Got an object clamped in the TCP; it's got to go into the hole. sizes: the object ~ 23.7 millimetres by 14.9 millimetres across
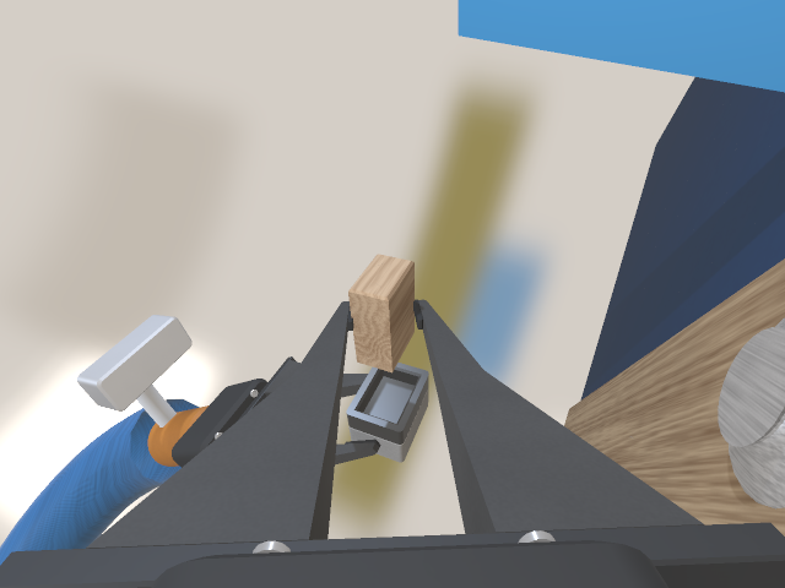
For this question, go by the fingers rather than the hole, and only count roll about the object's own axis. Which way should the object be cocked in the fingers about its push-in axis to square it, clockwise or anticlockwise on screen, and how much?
anticlockwise, 25°
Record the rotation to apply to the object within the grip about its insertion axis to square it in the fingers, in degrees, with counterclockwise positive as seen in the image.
+25°
